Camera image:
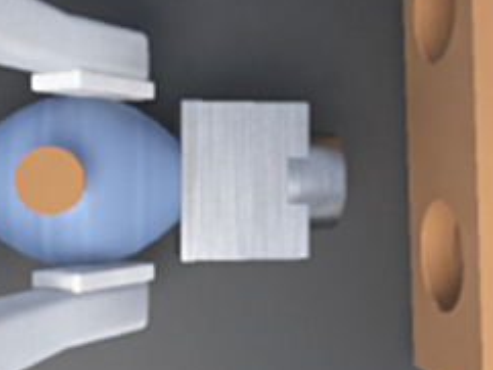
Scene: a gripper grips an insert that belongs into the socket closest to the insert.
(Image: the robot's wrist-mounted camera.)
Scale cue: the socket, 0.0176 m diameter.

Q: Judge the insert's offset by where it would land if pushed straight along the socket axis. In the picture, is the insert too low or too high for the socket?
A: It's too high in the picture.
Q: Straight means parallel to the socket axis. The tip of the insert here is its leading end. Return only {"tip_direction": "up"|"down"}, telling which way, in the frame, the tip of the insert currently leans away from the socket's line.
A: {"tip_direction": "down"}
